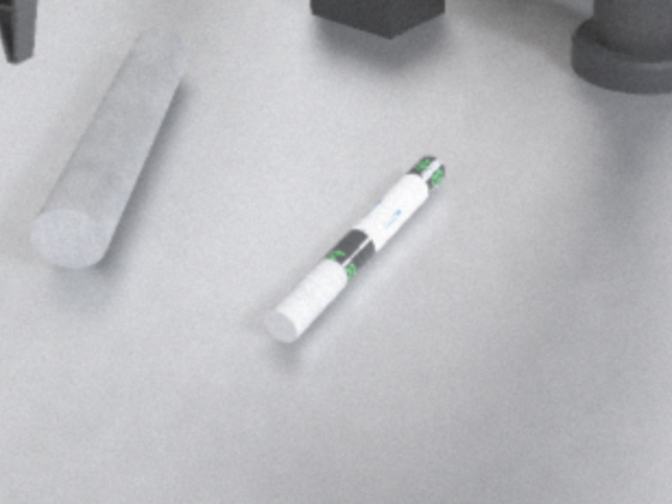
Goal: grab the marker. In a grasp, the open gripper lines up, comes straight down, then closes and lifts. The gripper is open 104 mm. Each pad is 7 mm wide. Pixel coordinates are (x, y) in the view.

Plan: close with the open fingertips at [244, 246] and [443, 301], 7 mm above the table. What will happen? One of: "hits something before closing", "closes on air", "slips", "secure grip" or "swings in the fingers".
secure grip
